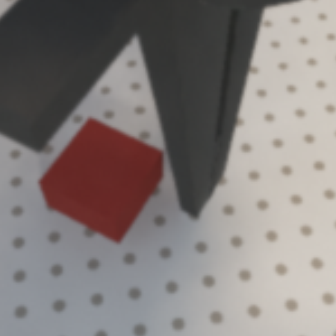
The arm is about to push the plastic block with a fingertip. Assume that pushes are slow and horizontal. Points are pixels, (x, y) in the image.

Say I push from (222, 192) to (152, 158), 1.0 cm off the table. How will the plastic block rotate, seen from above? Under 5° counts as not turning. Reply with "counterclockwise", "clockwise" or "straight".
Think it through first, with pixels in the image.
In the image, it goes mostly left.
The center of mass is at (104, 179). Projected to the push's height, it's at (103, 175).
The push's line passes above the center of mass.
Pushing left, above the center of mass, turns it counterclockwise.
Answer: counterclockwise
